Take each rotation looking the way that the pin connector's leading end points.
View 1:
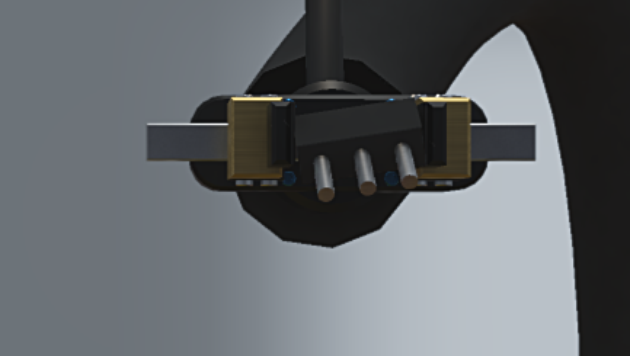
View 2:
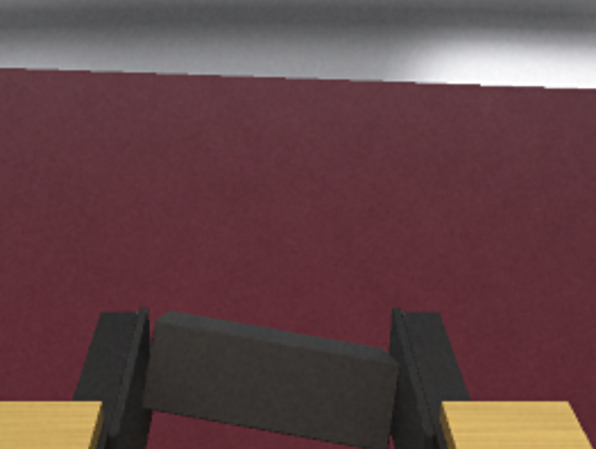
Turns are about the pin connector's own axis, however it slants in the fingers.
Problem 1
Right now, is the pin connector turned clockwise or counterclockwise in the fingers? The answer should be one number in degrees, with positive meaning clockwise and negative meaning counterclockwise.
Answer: 10

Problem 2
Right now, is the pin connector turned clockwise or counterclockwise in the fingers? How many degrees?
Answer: 10 deg clockwise
